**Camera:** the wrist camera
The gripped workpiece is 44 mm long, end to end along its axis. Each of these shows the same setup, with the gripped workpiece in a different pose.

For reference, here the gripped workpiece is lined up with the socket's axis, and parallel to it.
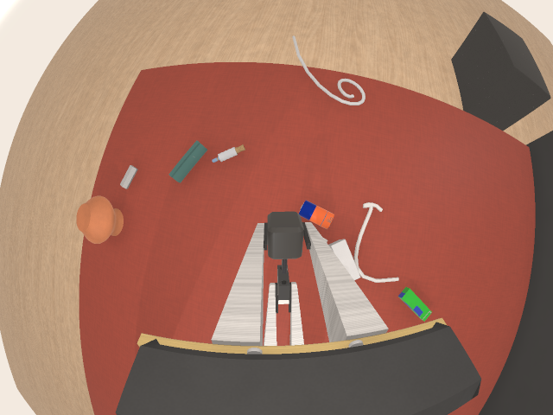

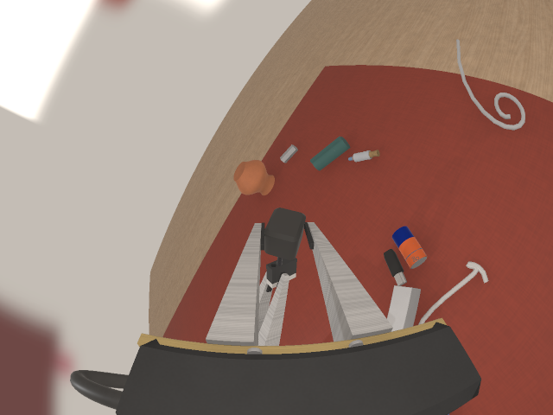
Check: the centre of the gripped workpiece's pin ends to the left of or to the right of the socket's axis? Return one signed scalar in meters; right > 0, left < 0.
0.0004

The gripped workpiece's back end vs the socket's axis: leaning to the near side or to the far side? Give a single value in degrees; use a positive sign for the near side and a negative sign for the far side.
18

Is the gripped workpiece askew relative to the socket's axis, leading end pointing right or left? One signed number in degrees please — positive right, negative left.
-3

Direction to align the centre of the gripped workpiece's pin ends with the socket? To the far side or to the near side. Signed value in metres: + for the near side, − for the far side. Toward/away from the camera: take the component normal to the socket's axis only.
-0.0021

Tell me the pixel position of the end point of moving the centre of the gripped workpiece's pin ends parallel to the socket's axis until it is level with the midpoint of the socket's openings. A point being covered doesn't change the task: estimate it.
(282, 263)

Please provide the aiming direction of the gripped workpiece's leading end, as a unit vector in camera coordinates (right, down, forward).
[-0.04, 0.74, 0.67]

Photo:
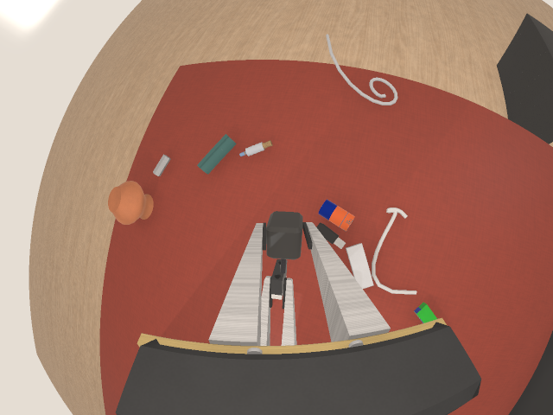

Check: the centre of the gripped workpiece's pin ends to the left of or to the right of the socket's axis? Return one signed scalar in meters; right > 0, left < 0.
0.0039

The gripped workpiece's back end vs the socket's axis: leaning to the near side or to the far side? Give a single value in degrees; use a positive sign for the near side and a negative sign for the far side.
0

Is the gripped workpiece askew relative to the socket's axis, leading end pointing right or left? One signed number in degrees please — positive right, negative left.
0

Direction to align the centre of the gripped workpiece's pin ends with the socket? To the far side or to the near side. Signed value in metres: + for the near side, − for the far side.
-0.0004

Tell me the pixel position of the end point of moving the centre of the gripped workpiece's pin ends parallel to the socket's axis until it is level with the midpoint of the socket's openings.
(284, 269)

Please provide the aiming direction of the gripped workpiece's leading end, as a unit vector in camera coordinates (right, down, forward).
[-0.01, 0.91, 0.41]
